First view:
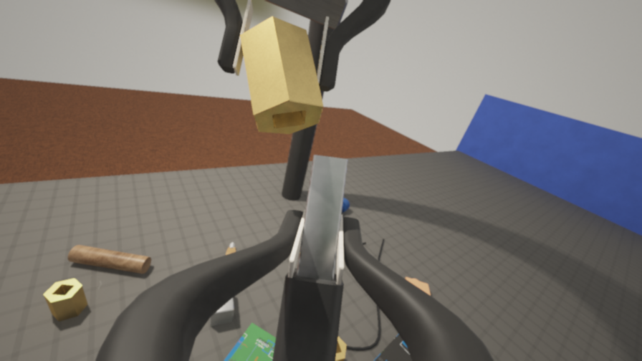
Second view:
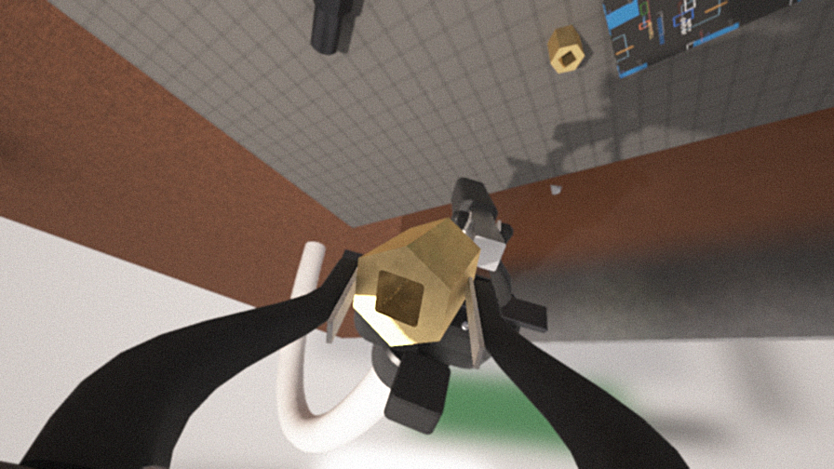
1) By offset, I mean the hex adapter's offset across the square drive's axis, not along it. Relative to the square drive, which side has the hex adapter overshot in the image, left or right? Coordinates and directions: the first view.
Left

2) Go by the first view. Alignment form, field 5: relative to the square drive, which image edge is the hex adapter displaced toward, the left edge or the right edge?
Left edge

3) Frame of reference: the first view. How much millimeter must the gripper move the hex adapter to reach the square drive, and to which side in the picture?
18.3 mm to the right

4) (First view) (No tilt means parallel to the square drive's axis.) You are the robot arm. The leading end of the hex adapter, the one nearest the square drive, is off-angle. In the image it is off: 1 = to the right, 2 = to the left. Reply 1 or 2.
1
